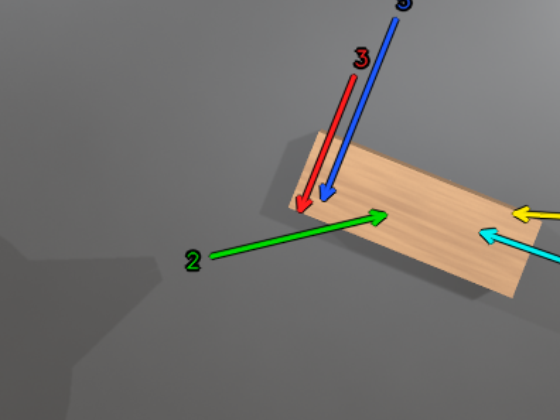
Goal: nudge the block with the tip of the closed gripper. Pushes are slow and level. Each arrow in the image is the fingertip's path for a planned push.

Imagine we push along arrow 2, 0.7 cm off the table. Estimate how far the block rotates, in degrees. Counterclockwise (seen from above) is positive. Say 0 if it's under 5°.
-18
